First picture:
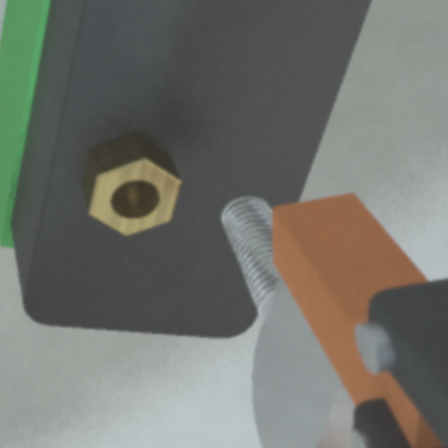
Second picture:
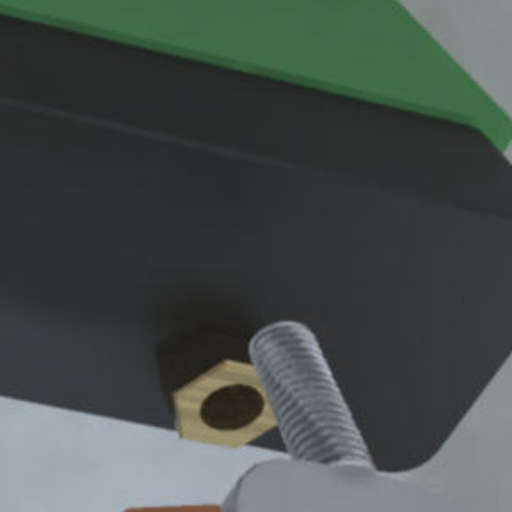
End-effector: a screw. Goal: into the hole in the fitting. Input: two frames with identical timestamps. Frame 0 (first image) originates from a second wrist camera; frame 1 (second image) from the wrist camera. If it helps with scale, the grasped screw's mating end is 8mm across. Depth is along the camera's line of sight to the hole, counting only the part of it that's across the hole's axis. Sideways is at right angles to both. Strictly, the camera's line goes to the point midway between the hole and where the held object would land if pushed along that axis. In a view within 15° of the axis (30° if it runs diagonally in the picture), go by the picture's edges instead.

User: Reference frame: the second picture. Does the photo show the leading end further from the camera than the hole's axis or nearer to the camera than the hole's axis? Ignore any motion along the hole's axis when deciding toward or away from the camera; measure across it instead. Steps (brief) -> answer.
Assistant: The second picture: leading end at (280, 343), hole at (231, 407)
The first picture: leading end at (245, 214), hole at (135, 199)
Let g be the gap along the axis, d the offset away from the second picture's camera, and s the offset to the right in the second picture
s ≈ 8.8 mm
In the second picture it looks -5.4 mm out along the axis: 0.73 g + 0.69 d - 0.02 s = -5.4
In the first picture it looks 16.1 mm across the axis (right is positive): -0.96 d + 0.28 s = 16.1
Solving: g = 6.3 mm, d = -14.2 mm
=> Nearer
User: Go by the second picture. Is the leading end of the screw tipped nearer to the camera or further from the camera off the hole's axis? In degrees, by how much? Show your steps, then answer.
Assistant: If it were straight, the screw would be seen about 45° from end-on
It's seen about 46° from end-on
Its rear end leans 46 - 45 = 1° further from the camera, so its leading end points nearer to the camera
=> Nearer, 1°
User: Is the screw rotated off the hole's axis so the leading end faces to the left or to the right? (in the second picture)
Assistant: Right
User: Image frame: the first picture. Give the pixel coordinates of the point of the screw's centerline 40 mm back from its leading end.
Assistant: (328, 401)
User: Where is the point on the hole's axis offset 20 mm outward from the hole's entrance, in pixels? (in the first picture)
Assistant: (162, 277)
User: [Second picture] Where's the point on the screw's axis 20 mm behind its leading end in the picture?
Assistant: (334, 468)
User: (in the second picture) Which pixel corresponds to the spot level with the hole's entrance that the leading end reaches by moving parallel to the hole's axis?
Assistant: (264, 311)
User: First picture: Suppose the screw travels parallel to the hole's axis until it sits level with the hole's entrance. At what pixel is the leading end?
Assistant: (234, 191)
